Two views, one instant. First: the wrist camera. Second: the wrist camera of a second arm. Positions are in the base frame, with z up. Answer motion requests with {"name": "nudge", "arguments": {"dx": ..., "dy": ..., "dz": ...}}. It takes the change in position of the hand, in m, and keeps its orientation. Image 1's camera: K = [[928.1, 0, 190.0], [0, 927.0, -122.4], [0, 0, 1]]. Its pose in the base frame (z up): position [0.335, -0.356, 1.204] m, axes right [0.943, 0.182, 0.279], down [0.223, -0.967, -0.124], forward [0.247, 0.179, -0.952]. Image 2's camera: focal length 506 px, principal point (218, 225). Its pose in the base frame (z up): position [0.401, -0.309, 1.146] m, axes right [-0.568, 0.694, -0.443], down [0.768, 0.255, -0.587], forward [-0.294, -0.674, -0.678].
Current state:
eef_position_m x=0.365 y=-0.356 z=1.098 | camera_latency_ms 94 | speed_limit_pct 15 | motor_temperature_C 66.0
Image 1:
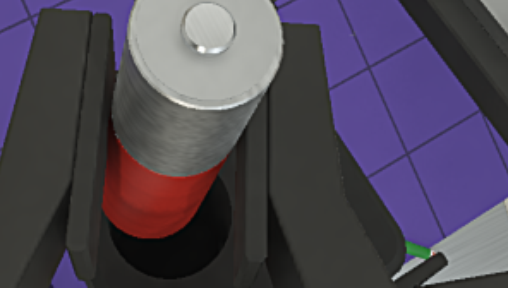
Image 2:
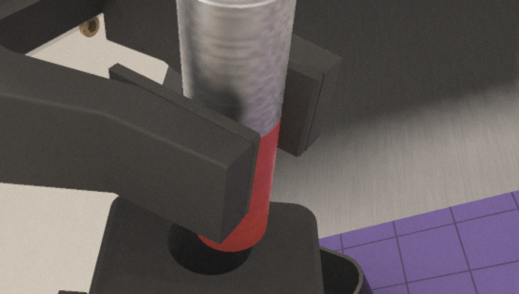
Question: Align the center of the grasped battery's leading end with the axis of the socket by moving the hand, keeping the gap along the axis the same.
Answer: {"name": "nudge", "arguments": {"dx": 0.003, "dy": -0.002, "dz": 0.002}}
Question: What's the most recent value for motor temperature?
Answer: 66.0 C
